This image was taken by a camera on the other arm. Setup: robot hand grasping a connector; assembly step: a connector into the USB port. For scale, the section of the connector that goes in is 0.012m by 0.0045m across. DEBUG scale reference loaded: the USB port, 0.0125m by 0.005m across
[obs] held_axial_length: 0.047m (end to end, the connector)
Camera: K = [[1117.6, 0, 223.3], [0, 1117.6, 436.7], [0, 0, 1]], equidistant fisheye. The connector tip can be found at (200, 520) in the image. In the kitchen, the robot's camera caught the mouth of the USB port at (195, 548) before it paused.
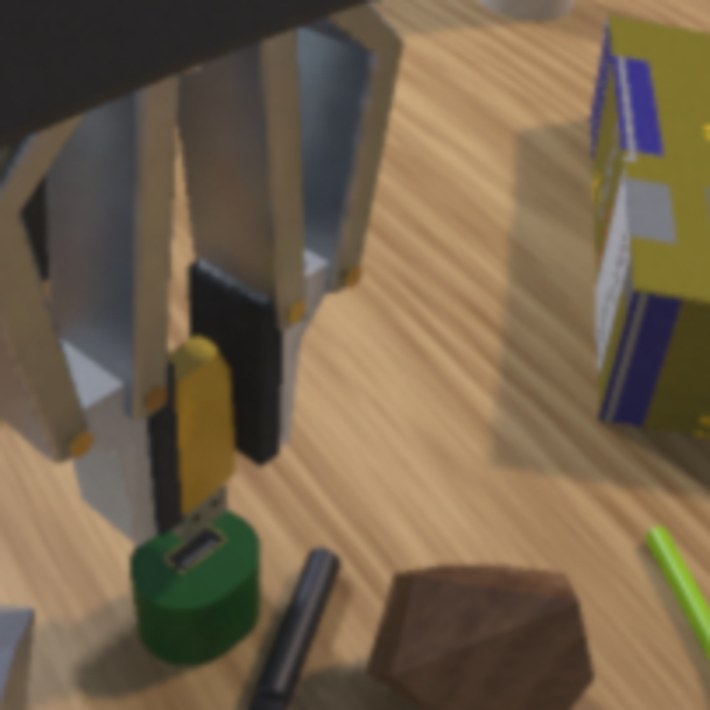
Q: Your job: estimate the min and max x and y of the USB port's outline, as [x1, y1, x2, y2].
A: [166, 526, 224, 571]

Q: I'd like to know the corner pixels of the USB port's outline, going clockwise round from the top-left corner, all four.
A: (166, 558), (208, 526), (224, 539), (182, 571)

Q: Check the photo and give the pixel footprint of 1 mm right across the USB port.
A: 4.7

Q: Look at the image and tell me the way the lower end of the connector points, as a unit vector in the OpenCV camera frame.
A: [0.06, 0.64, 0.76]

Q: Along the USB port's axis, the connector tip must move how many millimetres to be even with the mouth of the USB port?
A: 11.0 mm

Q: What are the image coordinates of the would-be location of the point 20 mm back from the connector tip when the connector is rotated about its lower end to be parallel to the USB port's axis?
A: (196, 452)

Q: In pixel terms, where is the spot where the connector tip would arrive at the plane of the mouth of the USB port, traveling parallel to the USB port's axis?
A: (202, 554)

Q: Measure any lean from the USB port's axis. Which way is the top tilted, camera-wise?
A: Toward the camera.

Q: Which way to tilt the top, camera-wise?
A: Away from the camera.

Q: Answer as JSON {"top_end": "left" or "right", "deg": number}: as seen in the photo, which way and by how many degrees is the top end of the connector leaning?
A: {"top_end": "left", "deg": 2}

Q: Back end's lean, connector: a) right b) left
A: b

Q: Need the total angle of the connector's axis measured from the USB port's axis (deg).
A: 5°
